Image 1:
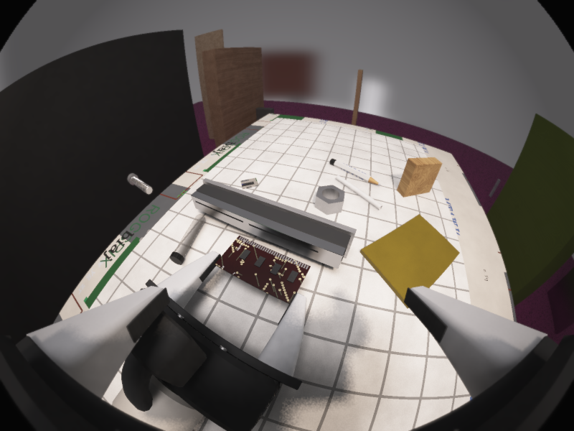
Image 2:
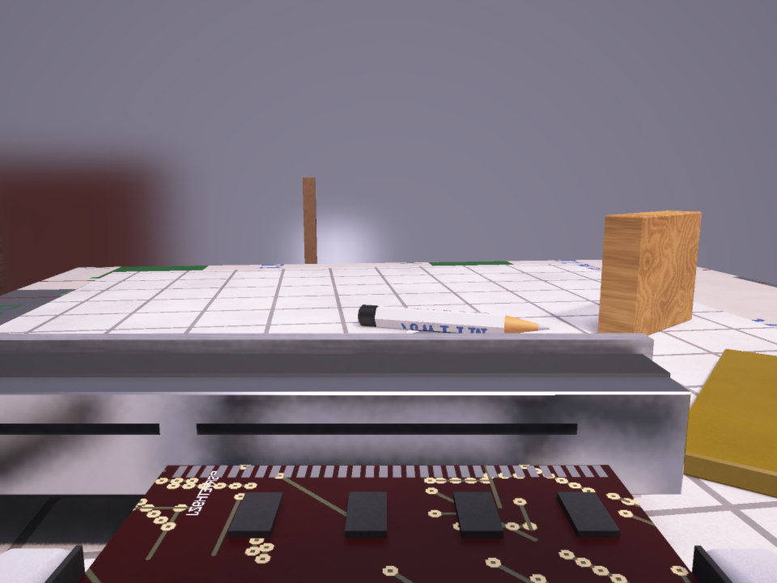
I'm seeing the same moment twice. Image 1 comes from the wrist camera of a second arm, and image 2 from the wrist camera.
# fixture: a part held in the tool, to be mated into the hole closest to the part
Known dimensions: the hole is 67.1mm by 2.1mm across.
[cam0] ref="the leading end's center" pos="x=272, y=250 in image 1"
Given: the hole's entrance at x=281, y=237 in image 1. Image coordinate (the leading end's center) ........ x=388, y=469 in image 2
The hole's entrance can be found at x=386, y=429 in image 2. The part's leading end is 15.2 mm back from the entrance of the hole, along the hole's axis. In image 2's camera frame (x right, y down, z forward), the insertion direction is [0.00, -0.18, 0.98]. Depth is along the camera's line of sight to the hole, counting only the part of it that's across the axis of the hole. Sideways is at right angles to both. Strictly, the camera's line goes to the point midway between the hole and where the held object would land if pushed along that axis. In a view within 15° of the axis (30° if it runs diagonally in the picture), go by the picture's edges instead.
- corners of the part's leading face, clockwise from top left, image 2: x=176, y=464, x=600, y=464, x=599, y=474, x=176, y=474
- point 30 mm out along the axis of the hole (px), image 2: x=386, y=524
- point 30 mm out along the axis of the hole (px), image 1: x=262, y=264
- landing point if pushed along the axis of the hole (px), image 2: x=388, y=428
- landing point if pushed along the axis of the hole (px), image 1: x=281, y=237
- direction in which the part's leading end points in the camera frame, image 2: [0.00, -0.18, 0.98]
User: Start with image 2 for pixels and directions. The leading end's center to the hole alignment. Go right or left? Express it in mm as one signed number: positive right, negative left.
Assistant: -0.2
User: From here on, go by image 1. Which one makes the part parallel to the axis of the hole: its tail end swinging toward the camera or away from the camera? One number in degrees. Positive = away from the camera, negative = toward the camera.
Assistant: 0
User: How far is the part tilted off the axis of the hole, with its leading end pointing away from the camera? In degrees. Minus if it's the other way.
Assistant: 0
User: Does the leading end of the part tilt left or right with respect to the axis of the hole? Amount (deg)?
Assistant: 0°
